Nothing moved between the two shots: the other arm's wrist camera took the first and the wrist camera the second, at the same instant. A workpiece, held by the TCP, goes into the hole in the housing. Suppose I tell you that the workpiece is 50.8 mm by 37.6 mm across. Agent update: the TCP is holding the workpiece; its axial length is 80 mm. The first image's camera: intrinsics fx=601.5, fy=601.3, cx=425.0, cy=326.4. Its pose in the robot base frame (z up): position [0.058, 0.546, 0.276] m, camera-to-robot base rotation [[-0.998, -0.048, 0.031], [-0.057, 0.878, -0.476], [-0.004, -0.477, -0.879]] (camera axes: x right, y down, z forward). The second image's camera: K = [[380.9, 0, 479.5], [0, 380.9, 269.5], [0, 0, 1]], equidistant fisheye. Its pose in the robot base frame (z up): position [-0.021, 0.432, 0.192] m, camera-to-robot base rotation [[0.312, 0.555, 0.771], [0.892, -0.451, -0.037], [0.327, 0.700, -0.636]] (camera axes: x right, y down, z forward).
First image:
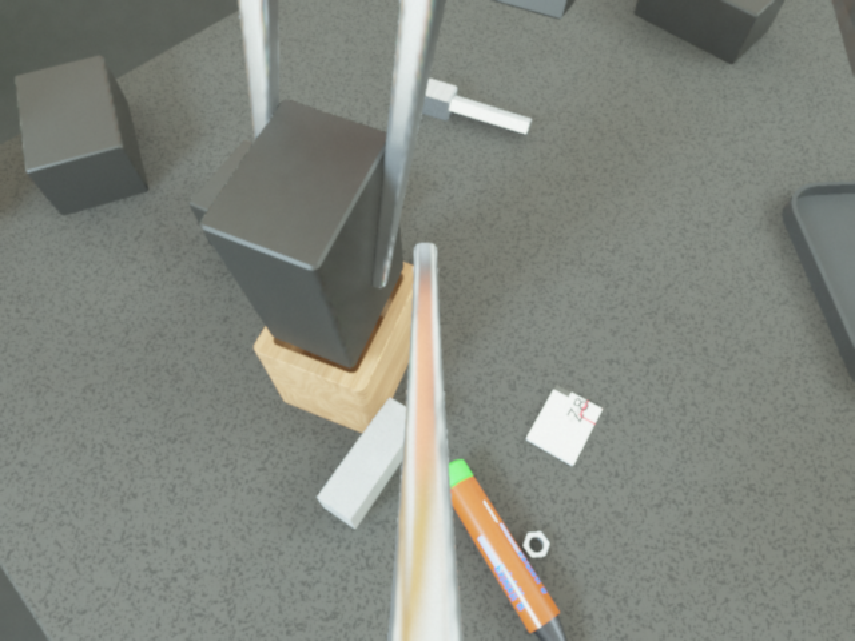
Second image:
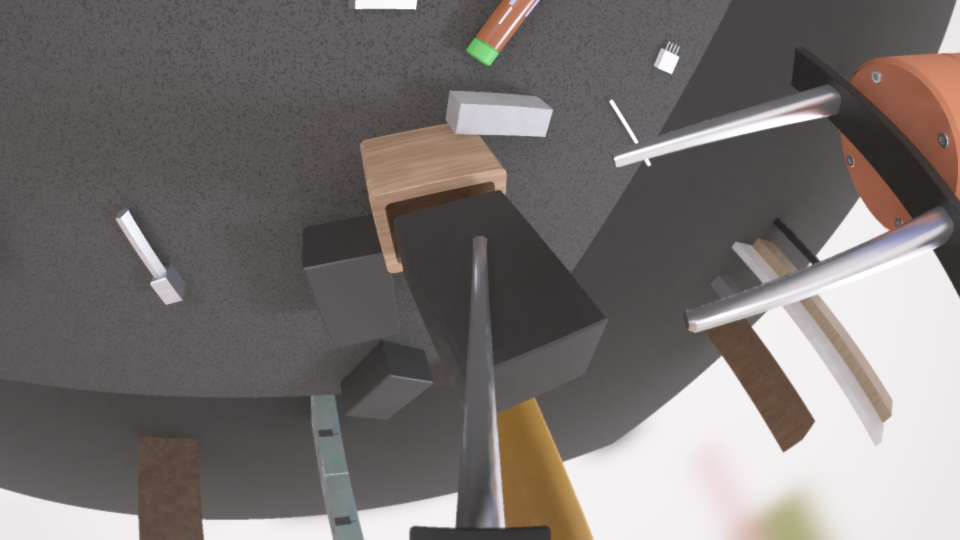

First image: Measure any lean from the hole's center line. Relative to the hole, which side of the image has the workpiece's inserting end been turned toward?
Right
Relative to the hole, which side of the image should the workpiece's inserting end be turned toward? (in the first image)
Left
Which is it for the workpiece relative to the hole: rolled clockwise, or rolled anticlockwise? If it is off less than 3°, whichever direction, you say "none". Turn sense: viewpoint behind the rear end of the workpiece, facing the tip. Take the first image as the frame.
none
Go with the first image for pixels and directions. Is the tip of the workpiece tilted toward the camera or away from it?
away
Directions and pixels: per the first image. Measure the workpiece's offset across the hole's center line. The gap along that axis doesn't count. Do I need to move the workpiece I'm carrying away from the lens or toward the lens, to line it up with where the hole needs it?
I need to move it away from the lens.
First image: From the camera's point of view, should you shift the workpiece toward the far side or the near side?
The far side
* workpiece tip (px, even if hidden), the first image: (339, 299)
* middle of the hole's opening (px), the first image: (340, 307)
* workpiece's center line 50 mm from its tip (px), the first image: (317, 233)
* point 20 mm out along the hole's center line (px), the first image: (334, 282)
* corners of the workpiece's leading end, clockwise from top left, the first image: (327, 237), (403, 265), (352, 367), (271, 334)
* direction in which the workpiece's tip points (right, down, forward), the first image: [0.01, 0.40, 0.92]
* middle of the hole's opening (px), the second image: (443, 224)
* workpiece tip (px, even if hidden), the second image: (450, 234)
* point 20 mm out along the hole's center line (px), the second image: (455, 251)
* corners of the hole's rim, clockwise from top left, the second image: (384, 204), (495, 180), (493, 240), (397, 264)
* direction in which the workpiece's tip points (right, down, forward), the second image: [-0.41, -0.66, 0.63]
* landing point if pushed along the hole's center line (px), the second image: (445, 221)
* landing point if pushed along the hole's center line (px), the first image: (341, 310)
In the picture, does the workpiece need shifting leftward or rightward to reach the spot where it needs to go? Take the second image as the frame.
It needs shifting leftward.
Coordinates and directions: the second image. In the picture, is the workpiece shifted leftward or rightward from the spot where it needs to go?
It's shifted rightward.
